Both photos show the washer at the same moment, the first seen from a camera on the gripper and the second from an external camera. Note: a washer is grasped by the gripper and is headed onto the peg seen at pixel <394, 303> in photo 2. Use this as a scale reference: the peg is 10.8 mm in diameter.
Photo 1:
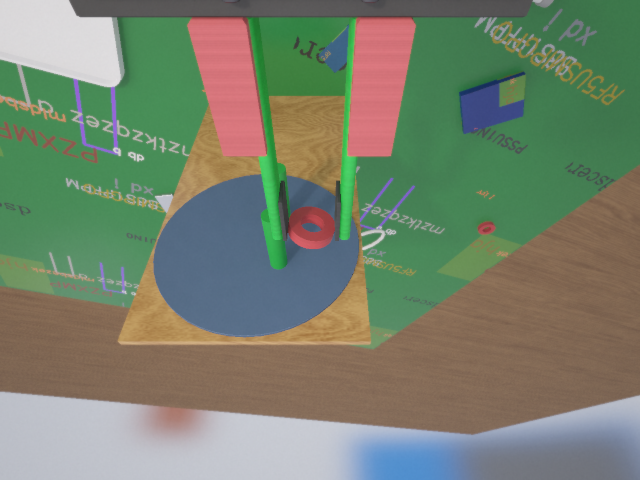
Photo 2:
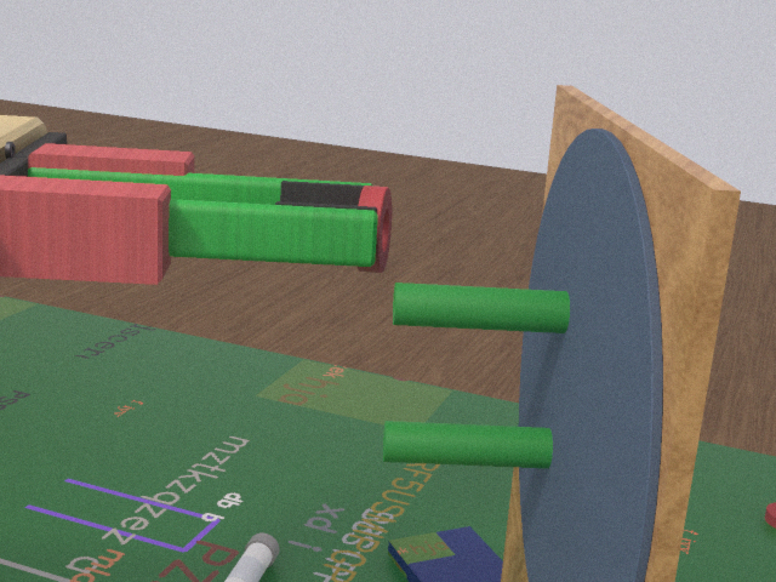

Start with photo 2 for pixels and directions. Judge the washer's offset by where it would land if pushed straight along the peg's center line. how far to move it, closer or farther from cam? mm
closer, 16.8 mm
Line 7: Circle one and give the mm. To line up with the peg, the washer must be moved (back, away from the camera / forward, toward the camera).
Forward, toward the camera, 16.8 mm
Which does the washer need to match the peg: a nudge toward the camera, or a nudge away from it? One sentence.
It needs a nudge toward the camera.
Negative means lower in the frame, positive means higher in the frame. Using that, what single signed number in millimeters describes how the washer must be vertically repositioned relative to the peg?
-19.0 mm
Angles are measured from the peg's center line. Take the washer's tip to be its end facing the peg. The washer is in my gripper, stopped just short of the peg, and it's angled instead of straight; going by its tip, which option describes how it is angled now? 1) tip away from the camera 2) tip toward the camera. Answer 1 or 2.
2
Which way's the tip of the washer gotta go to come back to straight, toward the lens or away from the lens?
Away
